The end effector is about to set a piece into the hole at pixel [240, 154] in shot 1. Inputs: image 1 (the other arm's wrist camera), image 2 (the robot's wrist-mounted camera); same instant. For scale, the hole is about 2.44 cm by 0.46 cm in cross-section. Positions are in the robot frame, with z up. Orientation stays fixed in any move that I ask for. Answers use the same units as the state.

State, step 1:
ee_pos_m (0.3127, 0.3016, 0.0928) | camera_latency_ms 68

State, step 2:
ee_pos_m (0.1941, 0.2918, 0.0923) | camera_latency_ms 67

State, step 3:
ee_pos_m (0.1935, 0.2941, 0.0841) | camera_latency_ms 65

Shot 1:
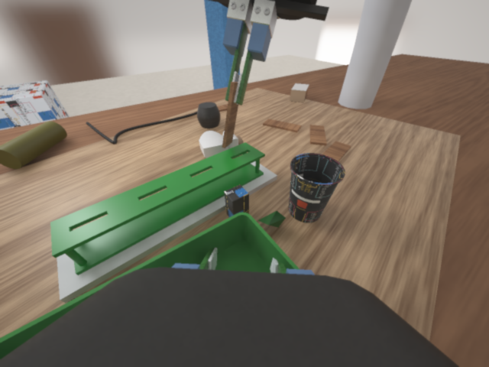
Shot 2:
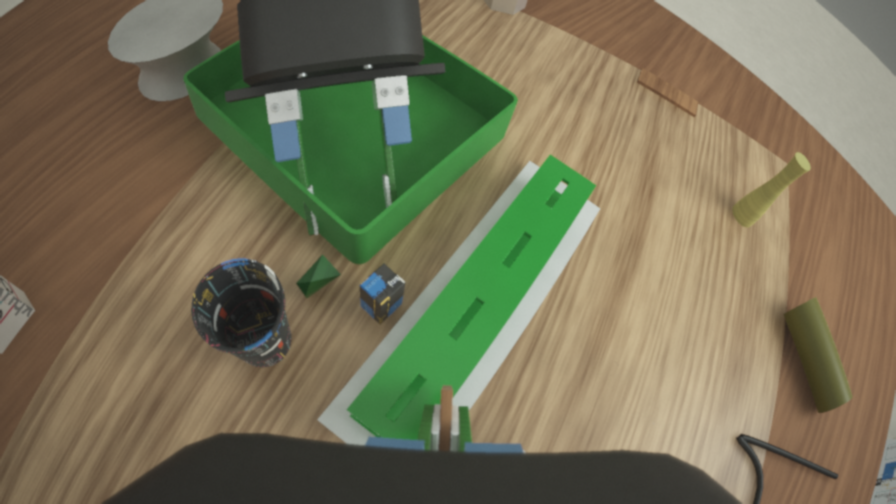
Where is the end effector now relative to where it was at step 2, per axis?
(-0.0006, 0.0023, -0.0082)
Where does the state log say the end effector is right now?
(0.1935, 0.2941, 0.0841)
